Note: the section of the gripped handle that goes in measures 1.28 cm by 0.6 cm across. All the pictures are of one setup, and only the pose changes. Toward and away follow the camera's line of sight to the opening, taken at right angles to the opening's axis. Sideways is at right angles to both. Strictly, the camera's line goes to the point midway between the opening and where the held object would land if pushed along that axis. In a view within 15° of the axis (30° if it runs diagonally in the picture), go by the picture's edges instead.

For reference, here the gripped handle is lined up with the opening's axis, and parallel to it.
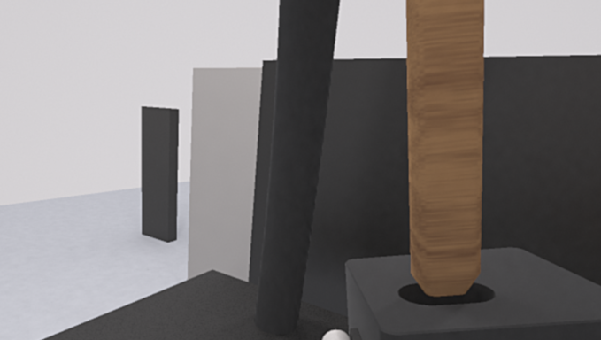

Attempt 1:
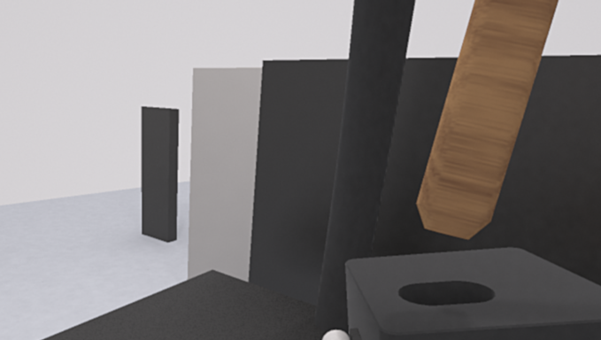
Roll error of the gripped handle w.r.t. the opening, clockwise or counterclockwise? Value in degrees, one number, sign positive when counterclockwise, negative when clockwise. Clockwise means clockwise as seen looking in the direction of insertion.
-7
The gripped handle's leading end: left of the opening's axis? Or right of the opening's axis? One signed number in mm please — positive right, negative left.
+0.2
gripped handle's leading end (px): (446, 233)

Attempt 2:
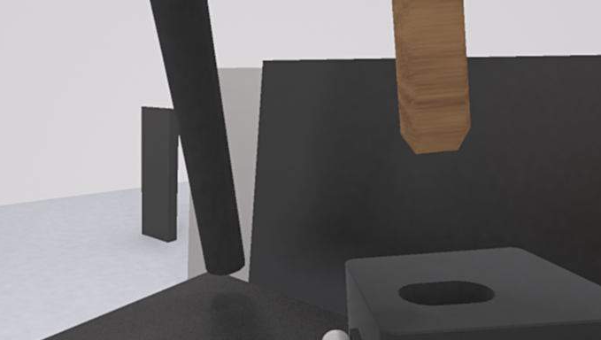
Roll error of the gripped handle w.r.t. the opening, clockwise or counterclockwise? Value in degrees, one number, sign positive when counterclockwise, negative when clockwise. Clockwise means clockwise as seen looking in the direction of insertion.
+3
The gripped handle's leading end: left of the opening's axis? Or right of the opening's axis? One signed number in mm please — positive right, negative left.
-1.4
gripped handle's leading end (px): (436, 152)
